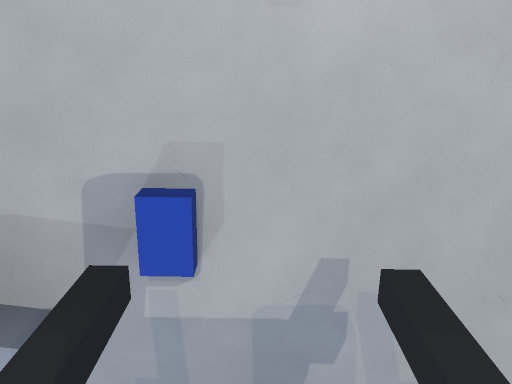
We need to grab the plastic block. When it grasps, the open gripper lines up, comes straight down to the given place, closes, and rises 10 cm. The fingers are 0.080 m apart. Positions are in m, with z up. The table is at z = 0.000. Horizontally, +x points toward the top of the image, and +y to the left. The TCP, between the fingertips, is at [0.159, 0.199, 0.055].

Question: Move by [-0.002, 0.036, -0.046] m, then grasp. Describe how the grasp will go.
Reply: It's held firmly, and lifts cleanly.
